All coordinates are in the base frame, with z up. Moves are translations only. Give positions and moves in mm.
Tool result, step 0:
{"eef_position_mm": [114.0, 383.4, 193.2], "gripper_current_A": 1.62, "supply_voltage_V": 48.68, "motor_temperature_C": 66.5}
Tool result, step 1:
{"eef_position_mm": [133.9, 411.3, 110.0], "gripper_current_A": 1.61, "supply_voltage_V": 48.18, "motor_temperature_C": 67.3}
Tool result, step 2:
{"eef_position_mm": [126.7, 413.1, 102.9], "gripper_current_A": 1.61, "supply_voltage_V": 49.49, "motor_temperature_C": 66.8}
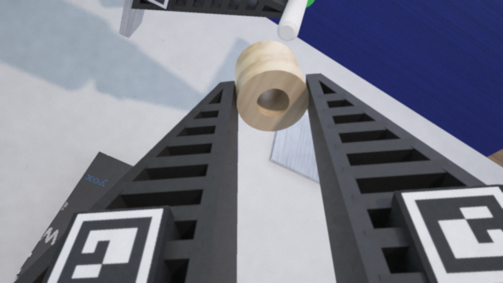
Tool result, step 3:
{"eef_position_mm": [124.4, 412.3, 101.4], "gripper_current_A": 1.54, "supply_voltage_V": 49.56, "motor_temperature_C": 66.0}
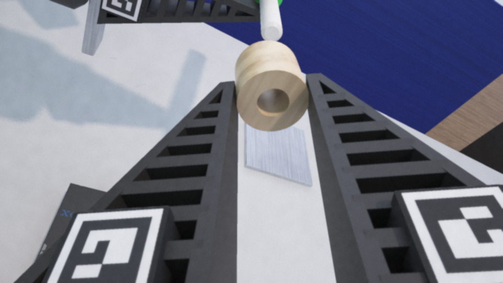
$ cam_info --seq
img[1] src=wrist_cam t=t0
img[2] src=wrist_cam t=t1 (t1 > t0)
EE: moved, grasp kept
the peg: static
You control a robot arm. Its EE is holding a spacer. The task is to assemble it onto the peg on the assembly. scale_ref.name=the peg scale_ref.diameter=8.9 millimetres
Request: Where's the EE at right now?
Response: [124.4, 412.3, 101.4]

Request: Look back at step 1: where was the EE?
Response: [133.9, 411.3, 110.0]
